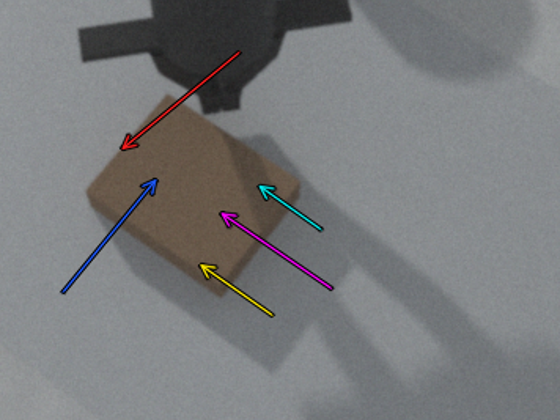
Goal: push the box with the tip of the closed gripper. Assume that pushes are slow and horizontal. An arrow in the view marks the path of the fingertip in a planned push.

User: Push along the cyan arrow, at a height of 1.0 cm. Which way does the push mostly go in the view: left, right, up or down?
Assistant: left

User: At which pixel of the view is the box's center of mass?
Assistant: (193, 194)

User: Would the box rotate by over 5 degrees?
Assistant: Yes.
